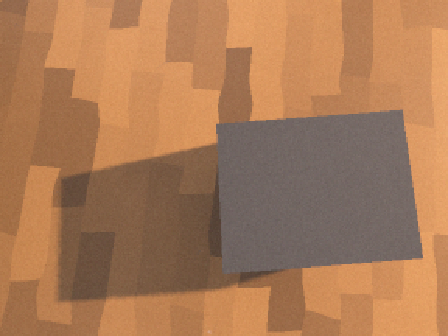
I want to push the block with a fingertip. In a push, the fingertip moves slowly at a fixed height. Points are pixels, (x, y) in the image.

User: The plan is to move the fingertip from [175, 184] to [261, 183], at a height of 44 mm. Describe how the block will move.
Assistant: It slides along with almost no turn.
